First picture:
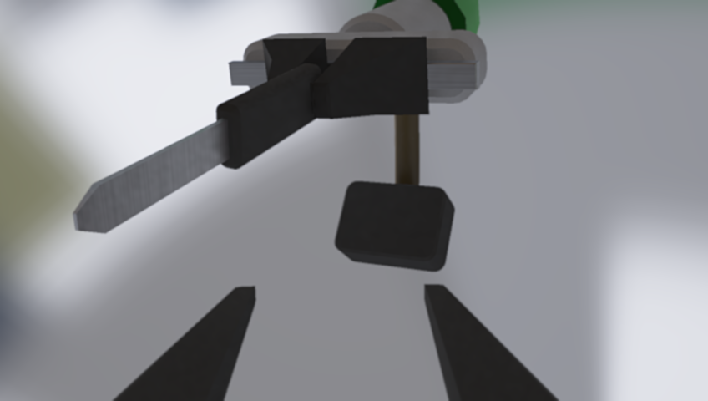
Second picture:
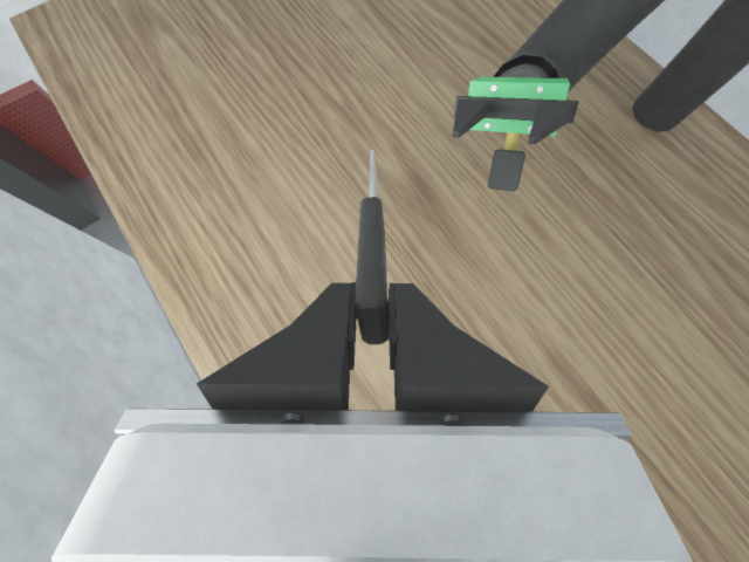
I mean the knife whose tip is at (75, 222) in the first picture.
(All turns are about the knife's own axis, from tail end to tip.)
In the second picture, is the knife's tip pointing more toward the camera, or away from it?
Away
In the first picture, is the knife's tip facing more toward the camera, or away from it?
Toward
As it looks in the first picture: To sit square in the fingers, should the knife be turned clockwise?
No
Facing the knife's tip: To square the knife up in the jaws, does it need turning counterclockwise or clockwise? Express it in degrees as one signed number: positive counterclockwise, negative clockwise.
7
